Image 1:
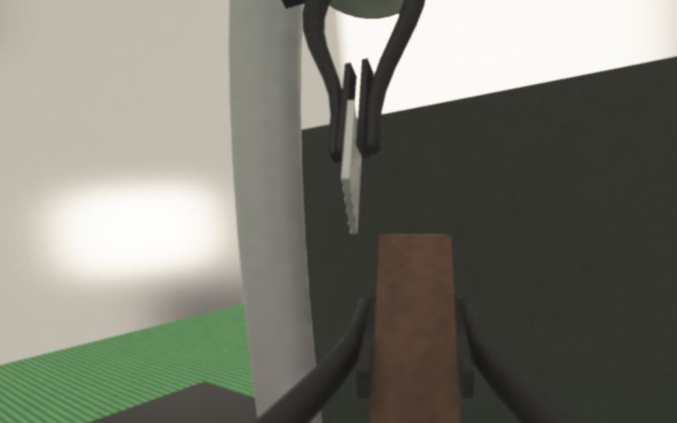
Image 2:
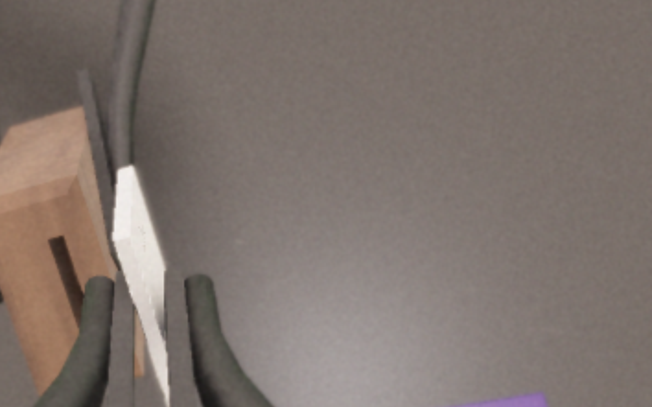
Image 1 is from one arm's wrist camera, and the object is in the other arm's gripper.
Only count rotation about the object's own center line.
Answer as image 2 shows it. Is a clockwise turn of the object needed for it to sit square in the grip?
Yes
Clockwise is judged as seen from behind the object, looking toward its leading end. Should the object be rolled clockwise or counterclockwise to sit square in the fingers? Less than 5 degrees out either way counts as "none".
Clockwise
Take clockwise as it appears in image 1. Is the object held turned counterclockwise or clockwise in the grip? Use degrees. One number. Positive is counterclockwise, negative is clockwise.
-15.7
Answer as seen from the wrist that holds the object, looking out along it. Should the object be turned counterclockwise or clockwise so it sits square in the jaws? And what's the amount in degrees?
15.7 degrees clockwise
